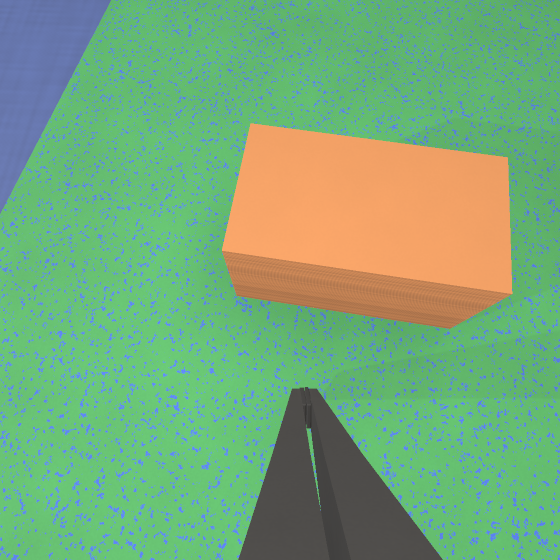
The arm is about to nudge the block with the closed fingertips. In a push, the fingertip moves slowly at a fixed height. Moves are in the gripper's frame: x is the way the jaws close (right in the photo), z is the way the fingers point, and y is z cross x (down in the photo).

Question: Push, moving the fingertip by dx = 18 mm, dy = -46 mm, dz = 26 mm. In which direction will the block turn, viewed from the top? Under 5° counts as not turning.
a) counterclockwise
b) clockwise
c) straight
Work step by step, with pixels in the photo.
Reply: The push goes from (304, 398) to (342, 273).
In the photo, it goes mostly up.
The center of mass is at (357, 234). Projected to the push's height, it's at (350, 251).
The push's line passes through the center of mass.
Pushing up, through the center of mass, slides it with almost no turn.
Answer: c

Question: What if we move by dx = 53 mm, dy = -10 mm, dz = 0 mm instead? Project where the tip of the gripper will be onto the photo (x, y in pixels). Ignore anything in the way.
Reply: (438, 373)
